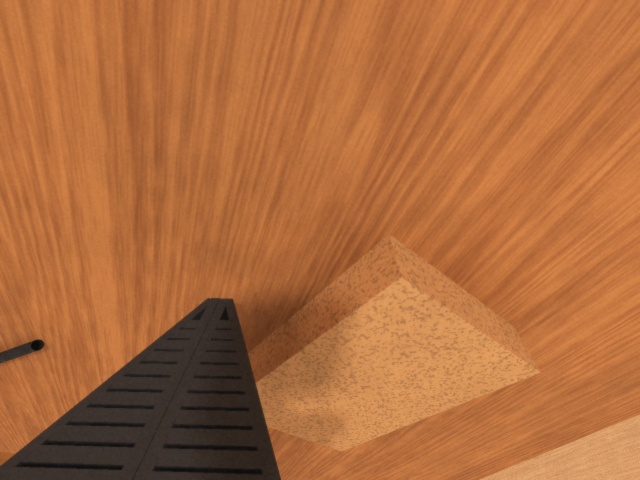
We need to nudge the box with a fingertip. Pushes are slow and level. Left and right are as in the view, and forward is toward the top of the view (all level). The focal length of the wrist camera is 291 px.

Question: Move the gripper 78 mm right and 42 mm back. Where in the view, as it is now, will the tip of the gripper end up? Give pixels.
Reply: [405, 369]

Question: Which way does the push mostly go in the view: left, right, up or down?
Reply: right

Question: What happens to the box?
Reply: It slides, and turns clockwise by about 35° (seen from above).

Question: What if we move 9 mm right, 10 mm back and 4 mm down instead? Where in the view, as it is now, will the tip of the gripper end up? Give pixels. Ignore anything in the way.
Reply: [252, 314]

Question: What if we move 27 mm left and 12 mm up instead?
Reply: [138, 332]

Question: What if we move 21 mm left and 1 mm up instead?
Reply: [169, 306]

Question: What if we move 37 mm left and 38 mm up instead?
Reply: [56, 407]

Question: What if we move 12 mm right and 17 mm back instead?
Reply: [259, 332]
